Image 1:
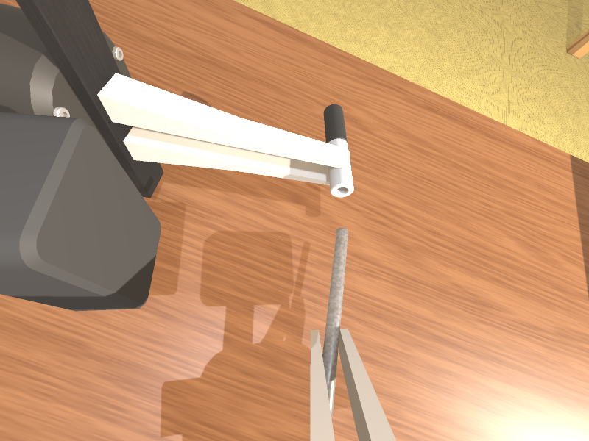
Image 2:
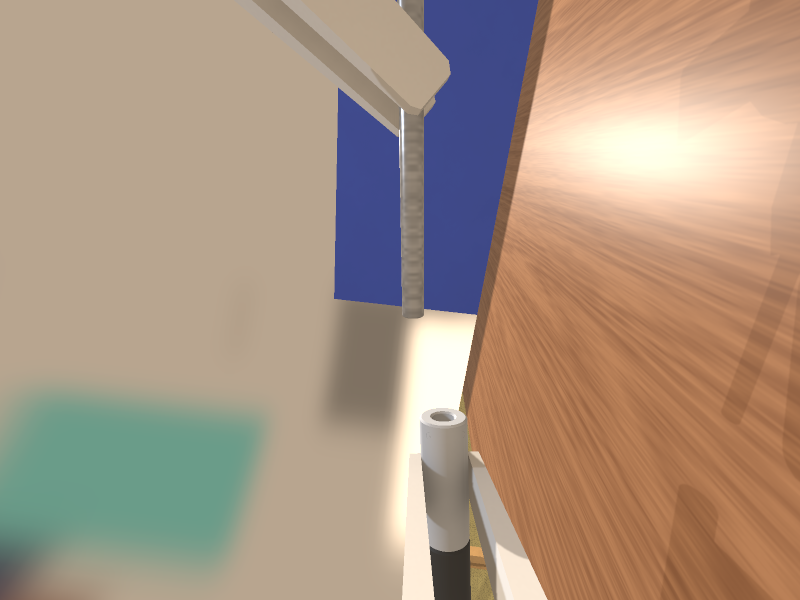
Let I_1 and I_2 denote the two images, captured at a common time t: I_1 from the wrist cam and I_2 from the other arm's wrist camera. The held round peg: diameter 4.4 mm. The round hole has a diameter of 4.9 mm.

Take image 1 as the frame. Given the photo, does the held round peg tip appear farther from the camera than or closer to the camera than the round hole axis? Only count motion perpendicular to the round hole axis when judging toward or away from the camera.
closer
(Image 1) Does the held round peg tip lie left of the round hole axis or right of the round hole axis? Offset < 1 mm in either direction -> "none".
left
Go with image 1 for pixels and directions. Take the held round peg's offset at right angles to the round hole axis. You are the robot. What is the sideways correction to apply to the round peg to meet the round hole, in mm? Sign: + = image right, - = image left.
+1.5 mm
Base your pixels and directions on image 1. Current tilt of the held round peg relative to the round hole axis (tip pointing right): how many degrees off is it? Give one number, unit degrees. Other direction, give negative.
10
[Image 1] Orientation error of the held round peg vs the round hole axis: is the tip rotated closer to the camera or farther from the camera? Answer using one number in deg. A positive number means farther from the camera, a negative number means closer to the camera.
3
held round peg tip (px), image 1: (342, 230)
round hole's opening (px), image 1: (342, 191)
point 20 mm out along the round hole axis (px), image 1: (346, 231)
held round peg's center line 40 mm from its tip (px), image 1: (330, 347)
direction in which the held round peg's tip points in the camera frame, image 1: [0.18, -0.85, 0.49]
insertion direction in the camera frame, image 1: [0.00, -0.87, 0.49]
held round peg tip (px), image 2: (413, 315)
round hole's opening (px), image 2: (443, 416)
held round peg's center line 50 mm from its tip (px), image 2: (410, 29)
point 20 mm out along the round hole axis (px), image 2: (440, 325)
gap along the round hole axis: 22.8 mm
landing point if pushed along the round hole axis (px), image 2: (416, 425)
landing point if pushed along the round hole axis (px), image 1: (337, 181)
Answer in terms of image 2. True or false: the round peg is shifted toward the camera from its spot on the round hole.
True
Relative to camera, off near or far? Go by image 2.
Near
